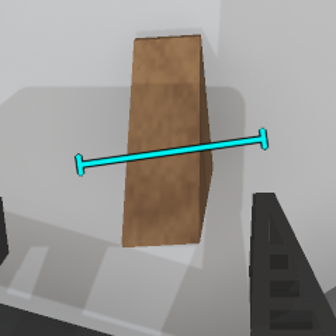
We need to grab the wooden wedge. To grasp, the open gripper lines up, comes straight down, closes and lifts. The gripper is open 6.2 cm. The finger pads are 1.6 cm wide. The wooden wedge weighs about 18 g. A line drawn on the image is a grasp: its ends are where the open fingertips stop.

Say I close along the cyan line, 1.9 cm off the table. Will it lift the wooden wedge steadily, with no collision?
Yes.
